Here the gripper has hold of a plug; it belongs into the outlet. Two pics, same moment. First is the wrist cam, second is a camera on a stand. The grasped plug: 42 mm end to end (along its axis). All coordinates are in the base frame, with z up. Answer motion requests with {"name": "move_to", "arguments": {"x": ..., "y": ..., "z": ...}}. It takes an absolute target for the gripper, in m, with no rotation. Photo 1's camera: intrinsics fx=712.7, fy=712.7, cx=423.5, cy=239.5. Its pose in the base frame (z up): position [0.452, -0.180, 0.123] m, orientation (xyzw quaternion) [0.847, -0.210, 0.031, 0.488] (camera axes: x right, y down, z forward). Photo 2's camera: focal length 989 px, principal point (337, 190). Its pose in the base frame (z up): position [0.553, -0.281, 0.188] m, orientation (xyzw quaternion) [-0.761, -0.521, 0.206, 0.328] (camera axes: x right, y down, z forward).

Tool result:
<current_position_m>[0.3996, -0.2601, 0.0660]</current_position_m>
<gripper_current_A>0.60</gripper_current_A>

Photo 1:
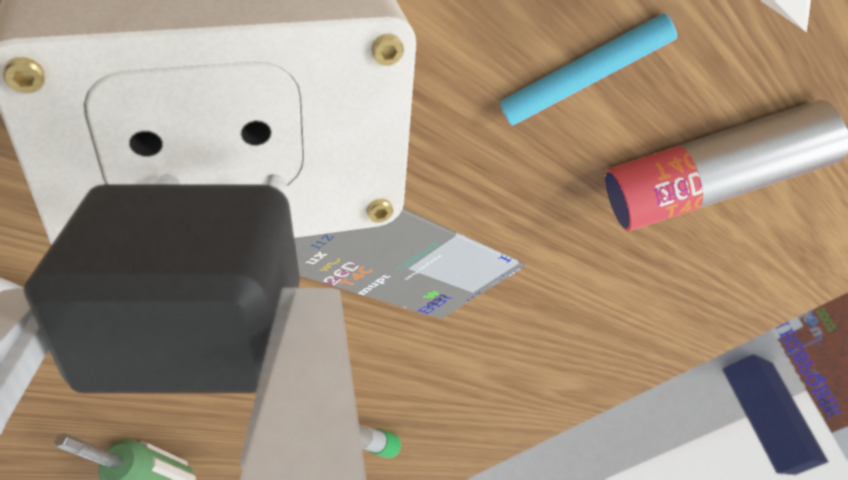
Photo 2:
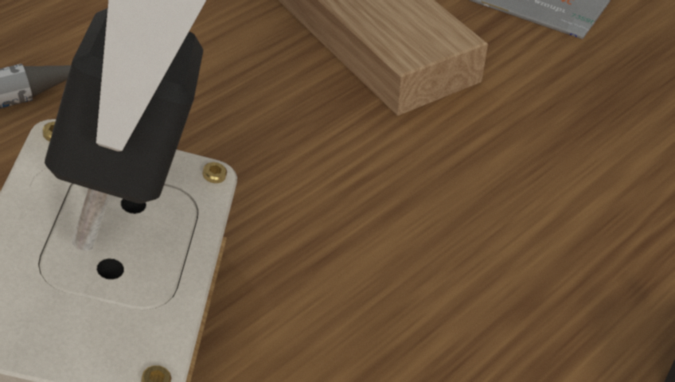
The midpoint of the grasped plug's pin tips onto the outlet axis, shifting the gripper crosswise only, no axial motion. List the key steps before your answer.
Now at [0.3996, -0.2601, 0.0660]
Move by [0.0009, 0.0068, -0.0014]
x: 0.3996 + 0.0009 = 0.4005
y: -0.2601 + 0.0068 = -0.2533
z: 0.0660 - 0.0014 = 0.0646
So: {"name": "move_to", "arguments": {"x": 0.4005, "y": -0.2533, "z": 0.0646}}
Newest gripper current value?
0.60 A
